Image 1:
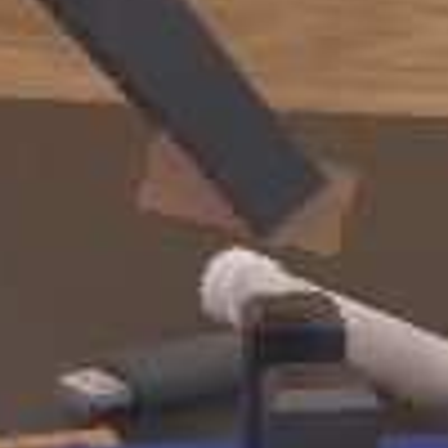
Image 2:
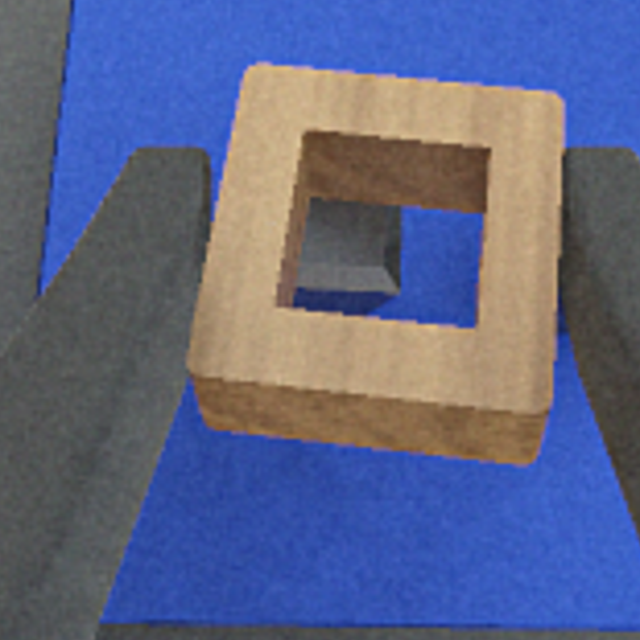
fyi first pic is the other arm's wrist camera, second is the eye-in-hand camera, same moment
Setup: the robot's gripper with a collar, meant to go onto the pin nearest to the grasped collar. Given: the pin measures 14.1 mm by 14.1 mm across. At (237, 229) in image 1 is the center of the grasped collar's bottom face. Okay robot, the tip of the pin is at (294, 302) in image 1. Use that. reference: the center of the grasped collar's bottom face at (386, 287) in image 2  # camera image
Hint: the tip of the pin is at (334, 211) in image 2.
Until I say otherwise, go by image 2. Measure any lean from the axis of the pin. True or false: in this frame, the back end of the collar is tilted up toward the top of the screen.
True

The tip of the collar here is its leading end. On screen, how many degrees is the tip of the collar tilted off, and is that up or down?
16°, down

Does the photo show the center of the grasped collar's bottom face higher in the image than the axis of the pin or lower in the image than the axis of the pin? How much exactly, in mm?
lower, 8.6 mm

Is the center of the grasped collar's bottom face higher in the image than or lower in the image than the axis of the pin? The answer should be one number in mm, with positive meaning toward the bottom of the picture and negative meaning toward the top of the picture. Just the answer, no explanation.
8.6

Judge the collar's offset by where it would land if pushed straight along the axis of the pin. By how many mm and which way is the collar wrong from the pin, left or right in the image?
2.9 mm right

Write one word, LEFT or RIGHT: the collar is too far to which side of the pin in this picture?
RIGHT

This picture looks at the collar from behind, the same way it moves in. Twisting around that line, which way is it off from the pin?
Clockwise.

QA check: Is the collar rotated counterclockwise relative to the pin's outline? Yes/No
No

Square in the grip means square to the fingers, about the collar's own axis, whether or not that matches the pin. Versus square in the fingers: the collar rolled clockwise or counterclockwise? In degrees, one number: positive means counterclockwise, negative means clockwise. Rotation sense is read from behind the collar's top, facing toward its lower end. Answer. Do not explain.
-6
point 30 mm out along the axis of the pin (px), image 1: (297, 100)
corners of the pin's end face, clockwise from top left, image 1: (257, 292), (324, 291), (332, 311), (262, 313)
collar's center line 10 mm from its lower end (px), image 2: (386, 237)
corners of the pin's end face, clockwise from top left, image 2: (285, 156), (387, 163), (384, 267), (279, 262)
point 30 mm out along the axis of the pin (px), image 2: (392, 141)
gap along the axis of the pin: 11.9 mm
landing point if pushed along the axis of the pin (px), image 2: (363, 304)
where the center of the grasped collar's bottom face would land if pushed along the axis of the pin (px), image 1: (237, 309)

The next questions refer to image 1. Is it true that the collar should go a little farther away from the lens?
Yes
